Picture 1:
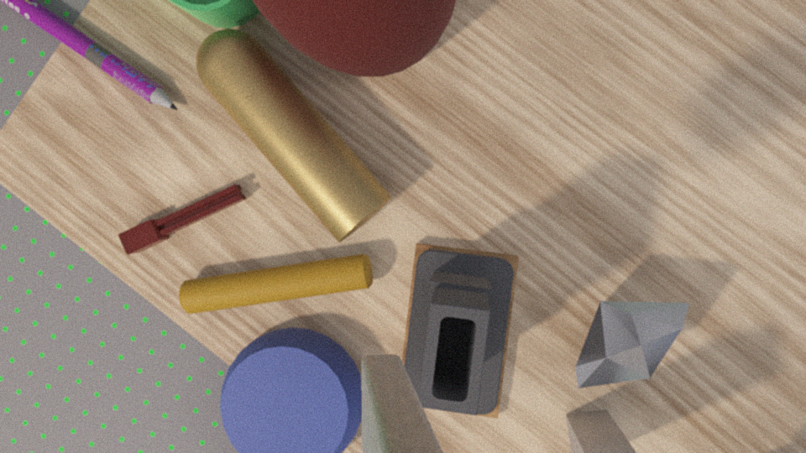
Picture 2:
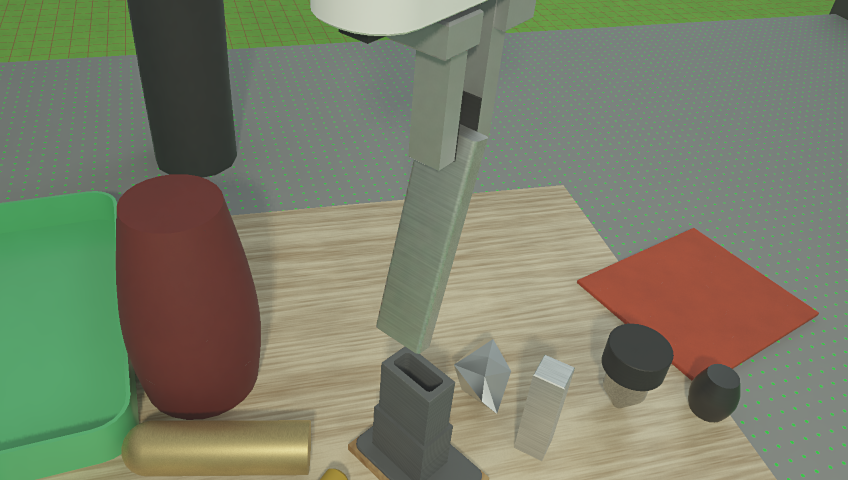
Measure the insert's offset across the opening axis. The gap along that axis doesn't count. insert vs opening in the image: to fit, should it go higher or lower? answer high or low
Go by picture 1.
high
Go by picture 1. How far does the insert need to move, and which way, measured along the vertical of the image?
1.6 mm toward the top
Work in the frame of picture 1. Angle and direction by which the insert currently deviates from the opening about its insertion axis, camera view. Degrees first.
7° counterclockwise
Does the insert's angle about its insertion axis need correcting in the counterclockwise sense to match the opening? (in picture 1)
No.
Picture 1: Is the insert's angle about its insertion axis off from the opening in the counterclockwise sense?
Yes.
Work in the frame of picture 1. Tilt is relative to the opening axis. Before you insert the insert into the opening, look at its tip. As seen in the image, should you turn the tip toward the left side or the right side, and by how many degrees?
The right side, 12 degrees
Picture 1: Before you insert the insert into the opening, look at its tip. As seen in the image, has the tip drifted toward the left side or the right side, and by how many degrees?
The left side, 12 degrees
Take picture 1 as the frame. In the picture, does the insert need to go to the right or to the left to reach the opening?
It needs to go to the right.
